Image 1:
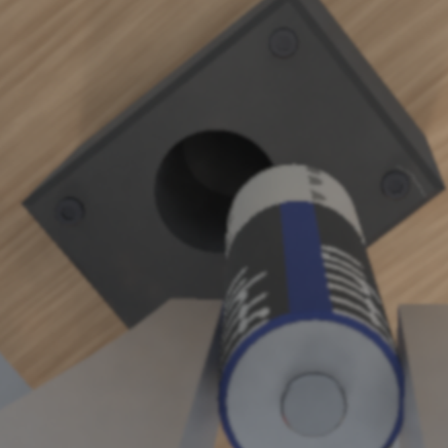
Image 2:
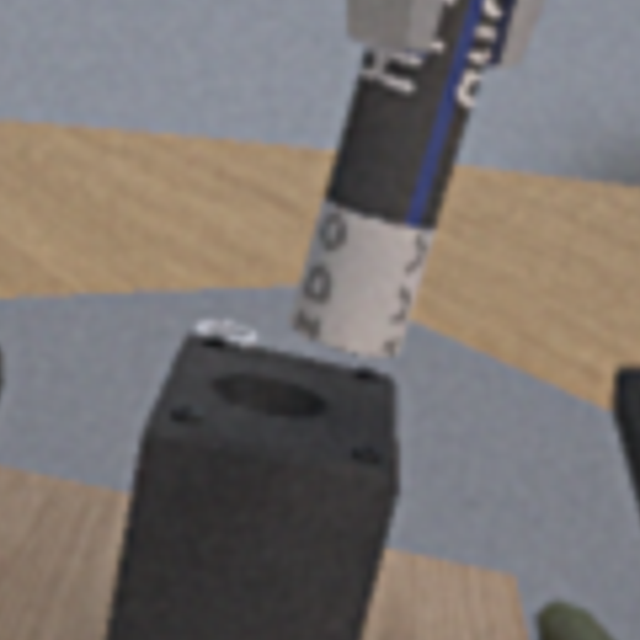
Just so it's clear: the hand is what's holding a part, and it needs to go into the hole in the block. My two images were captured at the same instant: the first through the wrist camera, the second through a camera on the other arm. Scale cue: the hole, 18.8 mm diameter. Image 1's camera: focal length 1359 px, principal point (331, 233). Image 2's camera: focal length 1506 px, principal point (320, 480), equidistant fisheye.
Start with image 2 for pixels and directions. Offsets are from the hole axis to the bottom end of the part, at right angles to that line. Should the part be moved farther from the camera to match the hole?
No

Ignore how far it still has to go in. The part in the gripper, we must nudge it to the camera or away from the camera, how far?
To the camera, 7.3 mm.

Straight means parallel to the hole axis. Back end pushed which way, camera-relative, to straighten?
Toward the camera.

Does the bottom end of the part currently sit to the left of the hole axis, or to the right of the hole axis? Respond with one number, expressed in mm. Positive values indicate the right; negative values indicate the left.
+9.3

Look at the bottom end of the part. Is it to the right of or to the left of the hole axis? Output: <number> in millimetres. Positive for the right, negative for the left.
+9.3

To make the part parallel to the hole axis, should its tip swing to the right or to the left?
Right

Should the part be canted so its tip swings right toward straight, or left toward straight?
Right
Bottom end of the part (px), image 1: (292, 227)
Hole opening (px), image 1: (217, 191)
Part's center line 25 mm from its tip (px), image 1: (298, 279)
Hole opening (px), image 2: (269, 395)
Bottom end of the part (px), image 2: (343, 338)
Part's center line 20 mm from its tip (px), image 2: (378, 218)
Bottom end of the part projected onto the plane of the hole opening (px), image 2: (330, 394)
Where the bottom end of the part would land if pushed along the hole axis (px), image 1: (294, 212)
